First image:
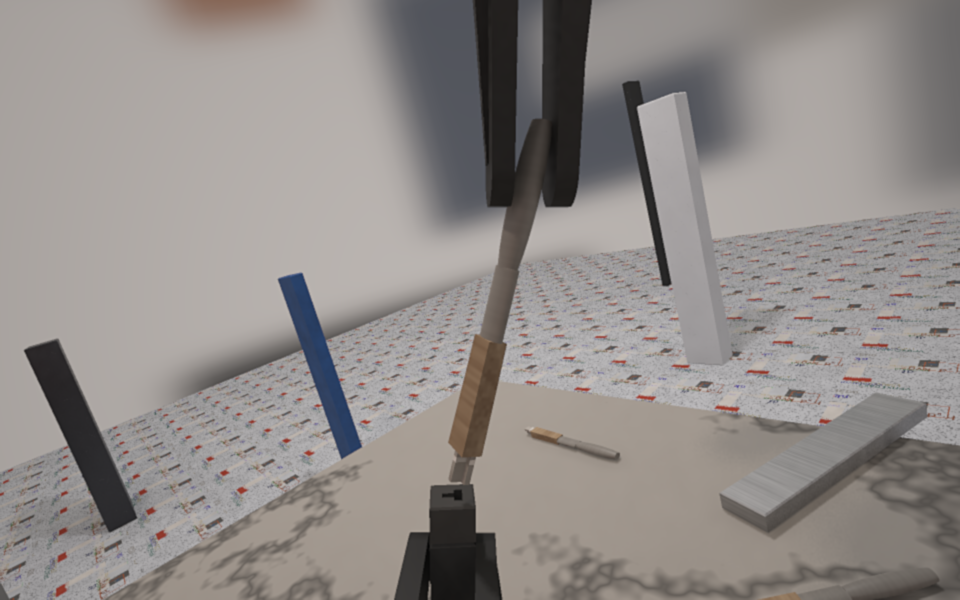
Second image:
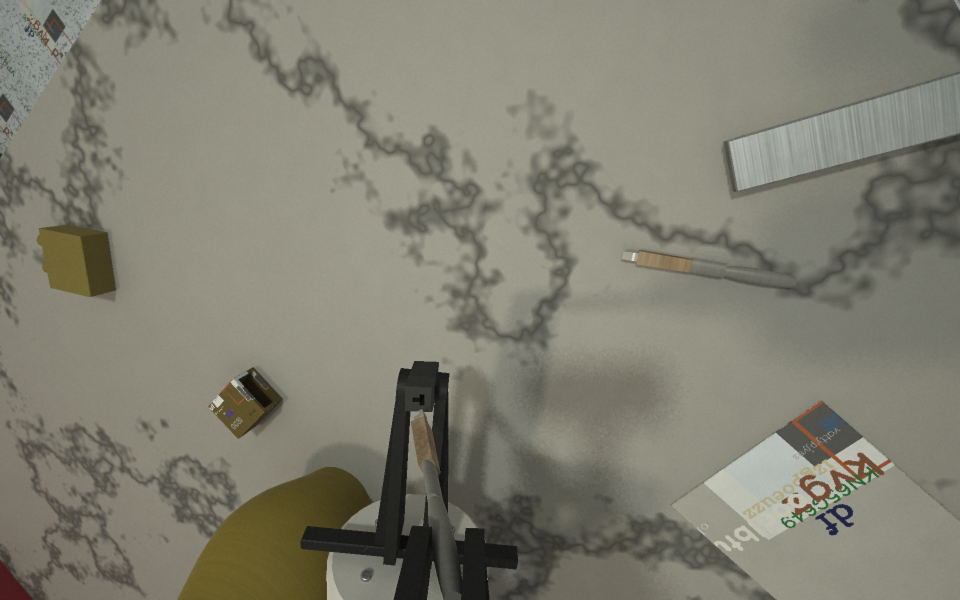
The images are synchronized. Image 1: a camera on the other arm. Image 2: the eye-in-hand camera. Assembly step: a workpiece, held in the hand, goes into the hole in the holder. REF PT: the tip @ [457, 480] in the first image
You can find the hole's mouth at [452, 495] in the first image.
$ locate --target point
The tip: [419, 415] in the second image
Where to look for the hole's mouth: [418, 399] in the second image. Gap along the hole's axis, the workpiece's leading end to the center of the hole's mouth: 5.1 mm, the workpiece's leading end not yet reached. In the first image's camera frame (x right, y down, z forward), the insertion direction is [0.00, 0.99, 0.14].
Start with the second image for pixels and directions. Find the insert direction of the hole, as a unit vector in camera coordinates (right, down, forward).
[0.01, -0.27, 0.96]
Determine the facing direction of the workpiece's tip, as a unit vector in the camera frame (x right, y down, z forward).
[-0.21, -0.26, 0.94]
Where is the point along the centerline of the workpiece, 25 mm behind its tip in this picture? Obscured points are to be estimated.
[427, 457]
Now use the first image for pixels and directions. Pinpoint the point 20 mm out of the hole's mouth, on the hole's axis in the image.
[451, 406]
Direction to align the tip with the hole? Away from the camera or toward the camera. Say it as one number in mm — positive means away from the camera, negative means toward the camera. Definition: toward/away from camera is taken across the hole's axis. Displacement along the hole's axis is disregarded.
3.3
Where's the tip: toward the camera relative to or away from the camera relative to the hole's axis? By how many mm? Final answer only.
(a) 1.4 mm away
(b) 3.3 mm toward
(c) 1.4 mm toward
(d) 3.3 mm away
b
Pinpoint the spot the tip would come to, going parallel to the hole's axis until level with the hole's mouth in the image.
[457, 503]
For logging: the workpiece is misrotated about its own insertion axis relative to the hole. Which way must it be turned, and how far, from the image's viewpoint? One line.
clockwise 26 degrees
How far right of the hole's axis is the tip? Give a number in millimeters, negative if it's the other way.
1.1
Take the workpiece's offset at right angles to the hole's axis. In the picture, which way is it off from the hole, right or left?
right
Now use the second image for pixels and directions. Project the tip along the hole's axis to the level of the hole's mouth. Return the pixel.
[421, 408]
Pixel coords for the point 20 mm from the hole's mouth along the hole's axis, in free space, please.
[409, 429]
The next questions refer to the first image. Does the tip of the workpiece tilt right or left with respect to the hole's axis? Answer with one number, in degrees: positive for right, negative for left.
-13
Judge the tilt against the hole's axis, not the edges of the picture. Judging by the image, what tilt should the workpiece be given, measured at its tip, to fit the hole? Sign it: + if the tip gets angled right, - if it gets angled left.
13°
